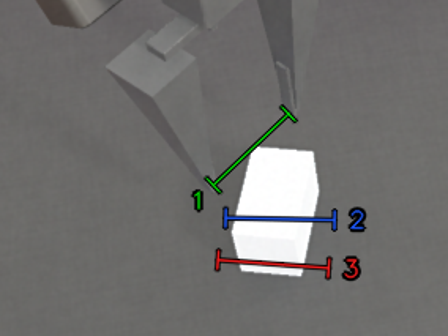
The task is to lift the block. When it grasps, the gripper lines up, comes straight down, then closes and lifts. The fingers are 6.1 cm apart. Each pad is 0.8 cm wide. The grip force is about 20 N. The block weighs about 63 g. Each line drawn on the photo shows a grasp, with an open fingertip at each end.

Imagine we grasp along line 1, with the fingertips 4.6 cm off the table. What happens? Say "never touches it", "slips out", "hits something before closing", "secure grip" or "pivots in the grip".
never touches it
